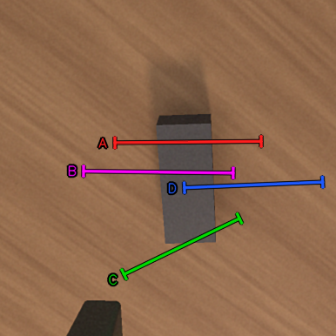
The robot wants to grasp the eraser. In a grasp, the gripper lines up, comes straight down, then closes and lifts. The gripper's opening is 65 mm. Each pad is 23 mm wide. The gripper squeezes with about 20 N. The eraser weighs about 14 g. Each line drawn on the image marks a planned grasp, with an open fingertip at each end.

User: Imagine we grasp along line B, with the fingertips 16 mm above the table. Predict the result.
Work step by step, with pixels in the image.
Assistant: Open fingertips: [83, 171] and [233, 173]
Way in: clear.
Between the pads: nothing. They close 3 mm short of it.
Answer: The fingers miss it, and close on air.
